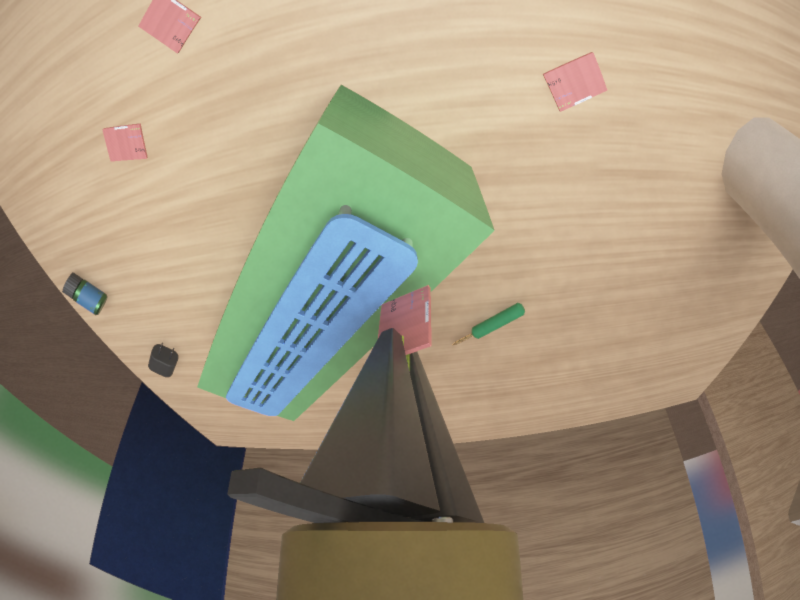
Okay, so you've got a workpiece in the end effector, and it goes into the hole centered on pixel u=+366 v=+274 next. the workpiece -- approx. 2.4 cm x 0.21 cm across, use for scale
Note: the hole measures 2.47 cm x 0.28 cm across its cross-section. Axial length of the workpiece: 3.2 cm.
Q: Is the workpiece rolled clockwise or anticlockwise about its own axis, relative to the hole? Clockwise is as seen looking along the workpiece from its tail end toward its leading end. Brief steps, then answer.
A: Across its leading end, its midline runs from (382, 305) to (429, 286)
Matched to the hole, that would run from (390, 311) to (421, 279)
So it's rolled about 23° clockwise
=> clockwise
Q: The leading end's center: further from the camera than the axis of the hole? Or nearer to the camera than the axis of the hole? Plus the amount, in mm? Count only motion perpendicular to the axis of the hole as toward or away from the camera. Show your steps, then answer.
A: Leading end at (405, 296), hole at (366, 274)
Gap along the axis ≈ 3.9 mm
Pushed straight in, it lands at (405, 290)
Its miss has a component of 14.1 px further from the camera
Scale that way ≈ 1.65 px/mm
Offset = 14.1 / 1.65 = 8.5 mm
=> further, 8.5 mm
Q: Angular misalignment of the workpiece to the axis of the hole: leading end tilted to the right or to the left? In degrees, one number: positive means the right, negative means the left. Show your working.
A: Leading end at (405, 296)
20 mm back along its center line: (403, 330)
If it were straight, that would be at (406, 331)
The difference has a component of 2.7 px to the left
At about 2.48 px/mm, that's 2.7 / 2.48 = 1.1 mm
Its tail end leans asin(1.1 / 20) = 3° that way, so its leading end points to the right
=> 3
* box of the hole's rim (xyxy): [349, 254, 384, 293]
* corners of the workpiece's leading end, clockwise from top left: (381, 304), (428, 284), (430, 287), (384, 307)
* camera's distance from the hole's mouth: 16.1 cm
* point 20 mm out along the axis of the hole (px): (363, 309)
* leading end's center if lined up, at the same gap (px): (365, 281)
